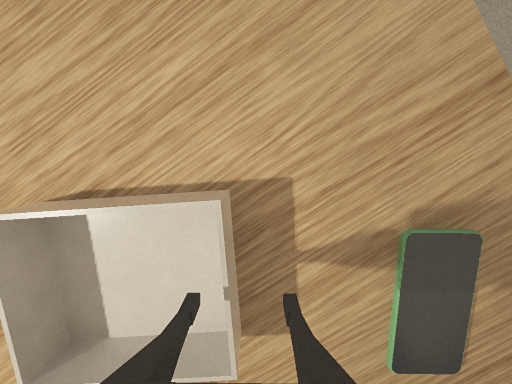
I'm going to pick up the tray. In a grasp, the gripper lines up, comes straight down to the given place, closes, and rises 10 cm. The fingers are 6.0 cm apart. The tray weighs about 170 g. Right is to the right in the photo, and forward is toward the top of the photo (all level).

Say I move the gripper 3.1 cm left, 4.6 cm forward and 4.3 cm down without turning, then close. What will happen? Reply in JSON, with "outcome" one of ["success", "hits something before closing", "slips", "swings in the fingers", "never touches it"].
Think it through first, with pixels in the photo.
Open fingertips: (175, 221) and (243, 221)
Their height above the table: 1.0 cm
Way in: clear.
The fingers overlap it by 4.0 cm from their tips.
Width at the pads: 0.4 cm
Once gripped, the pads press on it head-on.
Weight: about 170 g
Center of mass: (136, 278), 9.7 cm horizontally from the middle of where it's gripped
The pads can hold that.
Answer: {"outcome": "success"}

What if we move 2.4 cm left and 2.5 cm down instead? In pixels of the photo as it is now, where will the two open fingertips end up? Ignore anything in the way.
(178, 280) and (250, 281)
